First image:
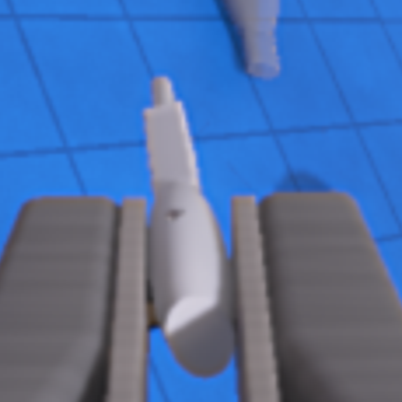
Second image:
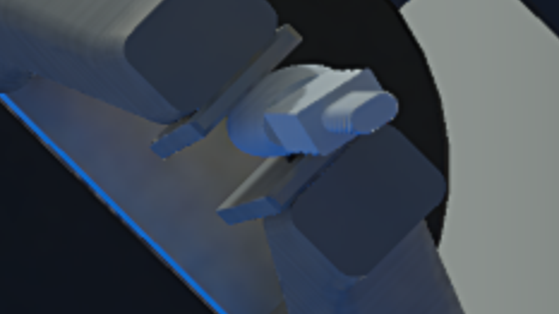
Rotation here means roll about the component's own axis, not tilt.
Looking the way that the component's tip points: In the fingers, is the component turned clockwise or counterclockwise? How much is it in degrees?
Counterclockwise, 13°

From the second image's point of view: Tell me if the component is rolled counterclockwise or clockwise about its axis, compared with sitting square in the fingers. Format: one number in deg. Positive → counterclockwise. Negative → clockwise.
-13

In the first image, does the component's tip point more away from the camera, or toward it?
Away

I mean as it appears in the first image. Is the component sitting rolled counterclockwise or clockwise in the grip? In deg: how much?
Counterclockwise, 13°
